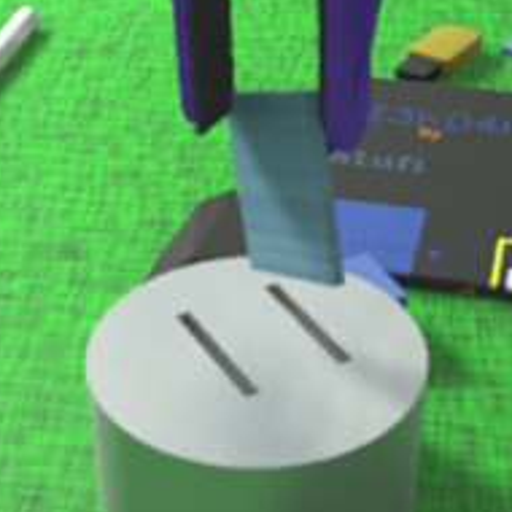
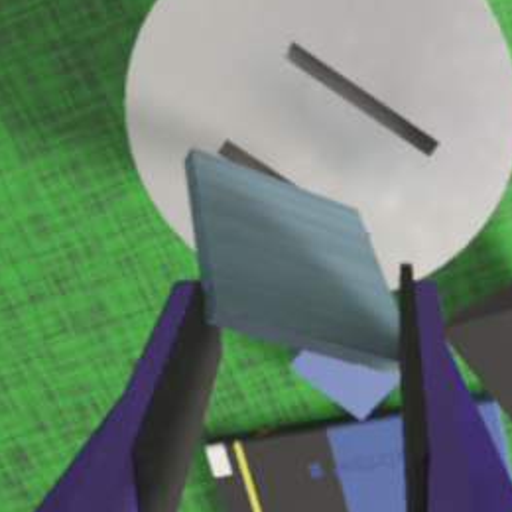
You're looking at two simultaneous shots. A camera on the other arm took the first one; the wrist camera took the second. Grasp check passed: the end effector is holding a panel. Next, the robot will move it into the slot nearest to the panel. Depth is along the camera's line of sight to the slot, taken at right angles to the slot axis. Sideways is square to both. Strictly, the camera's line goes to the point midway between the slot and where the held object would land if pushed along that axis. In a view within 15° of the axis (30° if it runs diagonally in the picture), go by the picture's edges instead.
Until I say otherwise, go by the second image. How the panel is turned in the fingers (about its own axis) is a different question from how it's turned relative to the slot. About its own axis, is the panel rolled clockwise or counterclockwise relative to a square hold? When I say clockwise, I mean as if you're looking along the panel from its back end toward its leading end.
Clockwise
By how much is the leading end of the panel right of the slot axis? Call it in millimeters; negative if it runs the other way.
-3.7
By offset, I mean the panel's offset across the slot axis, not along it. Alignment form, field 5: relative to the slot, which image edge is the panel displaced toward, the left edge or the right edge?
Left edge
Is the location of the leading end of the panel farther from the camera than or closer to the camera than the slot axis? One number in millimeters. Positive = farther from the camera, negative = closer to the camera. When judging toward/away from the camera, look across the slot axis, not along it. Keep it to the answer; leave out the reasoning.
-6.6
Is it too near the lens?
Yes
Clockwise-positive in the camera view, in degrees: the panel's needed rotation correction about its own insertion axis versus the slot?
4°
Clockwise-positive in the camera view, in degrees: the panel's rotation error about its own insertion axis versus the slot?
-4°
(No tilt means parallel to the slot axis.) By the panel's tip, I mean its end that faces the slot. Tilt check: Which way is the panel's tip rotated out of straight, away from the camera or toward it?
The tip is rotated 7° toward the camera.
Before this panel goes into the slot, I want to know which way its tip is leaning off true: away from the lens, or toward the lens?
Toward the lens
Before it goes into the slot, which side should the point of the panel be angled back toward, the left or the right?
It should be angled back toward the right.
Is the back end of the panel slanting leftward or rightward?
It slants rightward.
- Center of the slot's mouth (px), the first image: (306, 321)
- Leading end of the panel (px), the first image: (296, 276)
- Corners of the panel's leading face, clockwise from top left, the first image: (251, 269), (262, 266), (345, 284), (333, 288)
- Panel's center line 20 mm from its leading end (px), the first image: (281, 179)
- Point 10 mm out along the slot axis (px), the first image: (307, 283)
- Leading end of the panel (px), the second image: (274, 185)
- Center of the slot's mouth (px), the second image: (294, 194)
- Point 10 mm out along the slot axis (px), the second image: (286, 214)
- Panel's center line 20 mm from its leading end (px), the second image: (295, 262)
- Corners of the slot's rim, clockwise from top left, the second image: (226, 138), (370, 234), (360, 248), (216, 153)
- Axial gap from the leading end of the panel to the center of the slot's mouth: 16.7 mm
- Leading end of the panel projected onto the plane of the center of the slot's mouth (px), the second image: (289, 154)
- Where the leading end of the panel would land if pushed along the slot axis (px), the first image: (295, 342)
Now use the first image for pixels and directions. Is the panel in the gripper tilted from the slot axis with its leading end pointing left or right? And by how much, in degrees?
9° right
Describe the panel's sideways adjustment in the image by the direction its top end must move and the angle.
Right, 9°
